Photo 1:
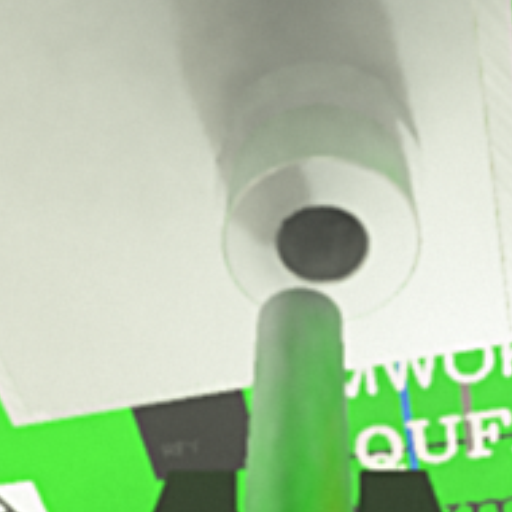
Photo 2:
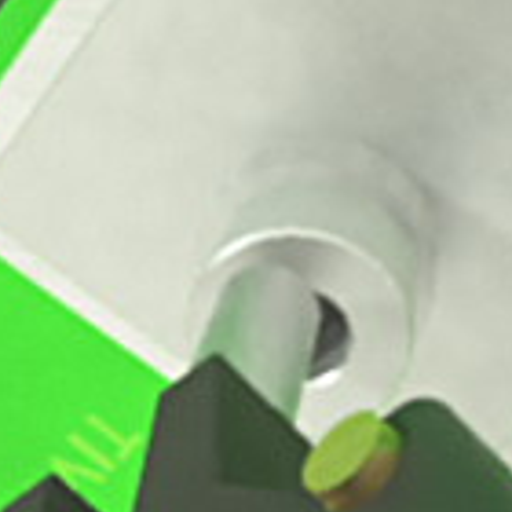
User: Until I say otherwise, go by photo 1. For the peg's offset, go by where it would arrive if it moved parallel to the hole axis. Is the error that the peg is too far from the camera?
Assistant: Yes
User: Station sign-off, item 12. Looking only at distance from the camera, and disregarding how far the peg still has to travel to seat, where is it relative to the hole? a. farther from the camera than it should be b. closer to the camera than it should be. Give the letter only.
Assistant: a
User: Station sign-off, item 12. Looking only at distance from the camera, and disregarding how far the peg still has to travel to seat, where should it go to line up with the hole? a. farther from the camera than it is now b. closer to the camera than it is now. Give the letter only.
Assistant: b
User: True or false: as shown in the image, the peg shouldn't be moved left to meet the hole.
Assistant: True
